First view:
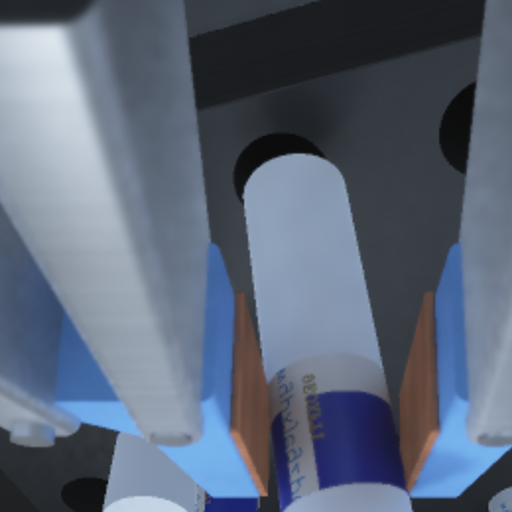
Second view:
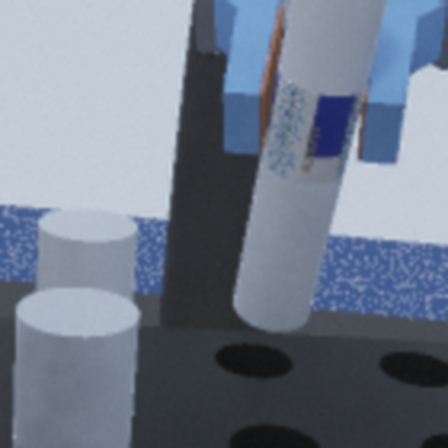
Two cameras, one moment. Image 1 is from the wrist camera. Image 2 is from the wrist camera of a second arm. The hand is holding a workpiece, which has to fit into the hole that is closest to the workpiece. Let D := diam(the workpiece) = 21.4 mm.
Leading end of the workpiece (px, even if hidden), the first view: x=294, y=192
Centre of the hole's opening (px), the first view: x=282, y=181
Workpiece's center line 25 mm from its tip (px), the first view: x=309, y=286
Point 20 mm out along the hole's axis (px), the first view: x=283, y=229
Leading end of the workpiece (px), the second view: x=270, y=309
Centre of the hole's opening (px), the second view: x=253, y=360
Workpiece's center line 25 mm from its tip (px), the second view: x=287, y=236
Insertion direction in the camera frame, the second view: [-0.08, 0.93, 0.35]
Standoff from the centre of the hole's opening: 13.9 mm
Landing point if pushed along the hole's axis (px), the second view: x=265, y=354
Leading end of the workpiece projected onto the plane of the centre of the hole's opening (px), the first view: x=293, y=159
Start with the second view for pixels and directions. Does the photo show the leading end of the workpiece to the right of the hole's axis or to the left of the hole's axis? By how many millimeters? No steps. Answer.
3.0 mm right
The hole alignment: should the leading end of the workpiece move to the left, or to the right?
Left
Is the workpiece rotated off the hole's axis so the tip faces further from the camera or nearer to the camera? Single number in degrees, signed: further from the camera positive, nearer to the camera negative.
15.0
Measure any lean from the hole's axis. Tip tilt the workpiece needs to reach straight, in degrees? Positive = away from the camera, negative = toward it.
-15.0°
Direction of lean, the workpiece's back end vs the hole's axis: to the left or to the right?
Right
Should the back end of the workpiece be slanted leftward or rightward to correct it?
It should be slanted leftward.
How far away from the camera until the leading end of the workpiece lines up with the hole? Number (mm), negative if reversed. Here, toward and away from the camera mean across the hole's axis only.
-4.8
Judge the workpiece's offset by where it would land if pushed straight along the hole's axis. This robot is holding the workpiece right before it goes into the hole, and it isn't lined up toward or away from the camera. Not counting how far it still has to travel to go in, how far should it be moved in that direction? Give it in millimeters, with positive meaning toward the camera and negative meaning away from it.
+4.8 mm
